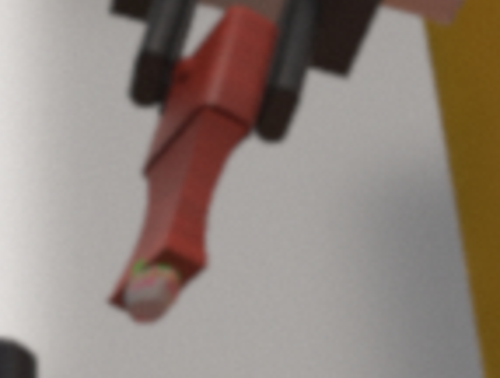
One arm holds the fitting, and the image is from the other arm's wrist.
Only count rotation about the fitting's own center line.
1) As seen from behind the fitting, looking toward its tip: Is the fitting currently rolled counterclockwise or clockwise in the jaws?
Counterclockwise
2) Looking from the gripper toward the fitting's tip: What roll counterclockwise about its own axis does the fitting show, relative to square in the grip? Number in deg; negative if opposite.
18
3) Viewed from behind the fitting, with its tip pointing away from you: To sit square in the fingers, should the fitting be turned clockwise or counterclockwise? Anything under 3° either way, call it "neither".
Clockwise
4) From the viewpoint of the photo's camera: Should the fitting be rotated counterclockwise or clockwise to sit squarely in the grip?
Counterclockwise
